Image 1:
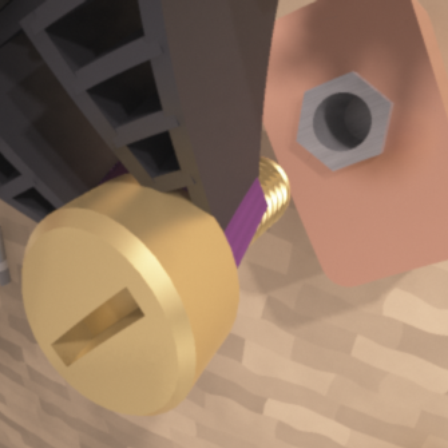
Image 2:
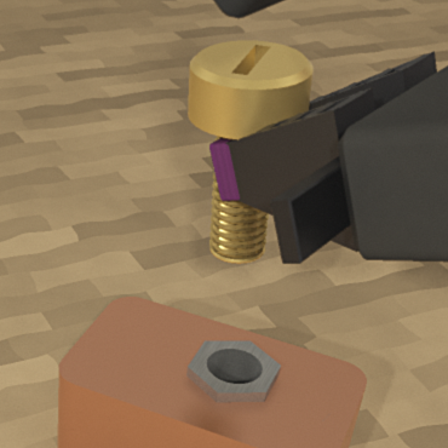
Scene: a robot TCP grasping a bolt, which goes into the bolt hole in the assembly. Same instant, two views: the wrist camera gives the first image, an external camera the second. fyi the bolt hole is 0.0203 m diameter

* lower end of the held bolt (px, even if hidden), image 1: (258, 190)
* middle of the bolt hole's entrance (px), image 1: (341, 121)
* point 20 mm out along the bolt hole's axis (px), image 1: (320, 126)
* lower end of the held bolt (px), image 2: (237, 250)
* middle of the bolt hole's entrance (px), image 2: (234, 365)
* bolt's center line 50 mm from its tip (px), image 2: (247, 114)
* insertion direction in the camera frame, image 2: [-0.06, 0.78, 0.63]
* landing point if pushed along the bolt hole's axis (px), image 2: (224, 334)
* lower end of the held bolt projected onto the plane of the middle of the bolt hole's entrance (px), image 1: (308, 166)

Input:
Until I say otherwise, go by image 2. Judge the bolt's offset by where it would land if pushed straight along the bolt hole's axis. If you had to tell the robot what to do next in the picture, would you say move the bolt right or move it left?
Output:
I'd say move it right.

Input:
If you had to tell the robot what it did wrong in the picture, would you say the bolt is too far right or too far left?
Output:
I'd say it's too far left.

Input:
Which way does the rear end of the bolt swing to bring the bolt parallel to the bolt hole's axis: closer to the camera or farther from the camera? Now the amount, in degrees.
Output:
0 deg

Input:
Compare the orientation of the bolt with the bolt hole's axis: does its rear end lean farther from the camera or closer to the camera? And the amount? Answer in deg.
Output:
0 deg

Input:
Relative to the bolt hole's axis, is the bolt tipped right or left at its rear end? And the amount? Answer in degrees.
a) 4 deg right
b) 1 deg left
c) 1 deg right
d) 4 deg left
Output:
d

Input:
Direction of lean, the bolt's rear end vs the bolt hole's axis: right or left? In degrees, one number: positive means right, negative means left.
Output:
-4

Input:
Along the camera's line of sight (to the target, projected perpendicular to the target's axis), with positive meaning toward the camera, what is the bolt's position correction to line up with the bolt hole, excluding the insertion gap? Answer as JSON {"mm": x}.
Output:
{"mm": 18.3}

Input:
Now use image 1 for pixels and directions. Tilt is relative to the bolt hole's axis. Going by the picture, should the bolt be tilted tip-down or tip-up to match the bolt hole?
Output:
tip-down

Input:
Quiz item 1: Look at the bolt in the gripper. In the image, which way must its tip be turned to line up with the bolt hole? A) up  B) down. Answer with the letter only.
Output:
B

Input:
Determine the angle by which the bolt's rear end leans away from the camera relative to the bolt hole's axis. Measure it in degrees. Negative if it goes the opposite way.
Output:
-1
